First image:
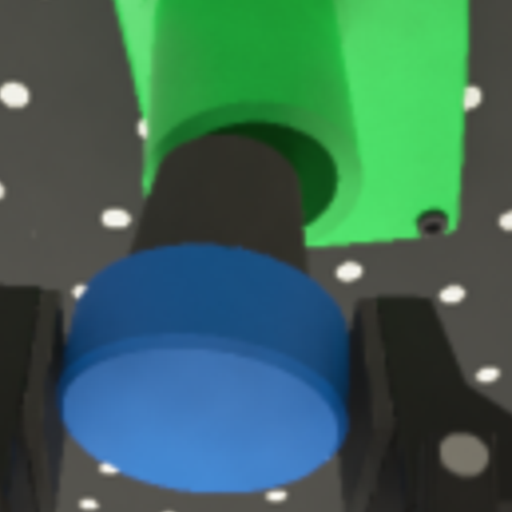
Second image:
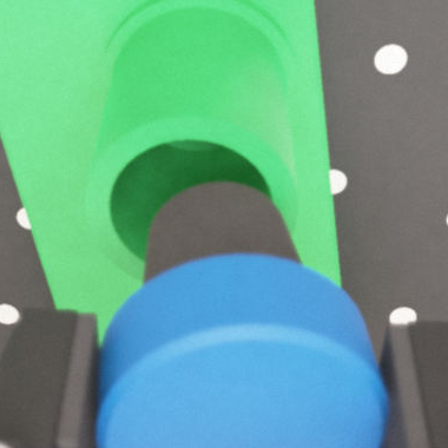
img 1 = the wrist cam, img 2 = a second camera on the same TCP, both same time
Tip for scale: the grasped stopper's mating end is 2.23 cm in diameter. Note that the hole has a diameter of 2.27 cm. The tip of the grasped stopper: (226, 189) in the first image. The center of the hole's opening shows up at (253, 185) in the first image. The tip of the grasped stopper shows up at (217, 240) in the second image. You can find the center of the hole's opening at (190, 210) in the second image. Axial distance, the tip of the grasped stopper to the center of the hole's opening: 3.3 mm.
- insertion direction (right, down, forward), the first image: [0.05, -0.73, 0.68]
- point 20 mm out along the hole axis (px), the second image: (185, 304)
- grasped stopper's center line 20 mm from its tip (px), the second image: (230, 340)
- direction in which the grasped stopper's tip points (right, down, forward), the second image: [-0.03, -0.59, 0.80]
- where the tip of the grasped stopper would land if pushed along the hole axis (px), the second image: (217, 225)
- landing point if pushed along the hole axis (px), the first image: (226, 171)

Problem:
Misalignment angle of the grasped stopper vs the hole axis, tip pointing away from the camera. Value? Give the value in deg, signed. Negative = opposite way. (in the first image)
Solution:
1

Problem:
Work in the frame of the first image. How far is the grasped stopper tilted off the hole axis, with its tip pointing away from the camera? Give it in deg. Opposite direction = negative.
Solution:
1

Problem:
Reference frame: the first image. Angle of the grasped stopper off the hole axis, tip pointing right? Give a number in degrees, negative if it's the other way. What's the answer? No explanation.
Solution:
5

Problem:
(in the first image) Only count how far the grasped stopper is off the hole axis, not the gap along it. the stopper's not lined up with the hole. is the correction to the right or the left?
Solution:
to the right

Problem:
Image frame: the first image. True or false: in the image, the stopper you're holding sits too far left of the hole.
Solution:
True

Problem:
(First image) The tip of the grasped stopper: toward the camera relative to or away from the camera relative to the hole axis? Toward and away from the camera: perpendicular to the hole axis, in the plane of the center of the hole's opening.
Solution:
toward

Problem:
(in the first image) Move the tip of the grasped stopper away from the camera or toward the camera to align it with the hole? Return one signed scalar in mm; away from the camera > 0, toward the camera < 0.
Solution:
3
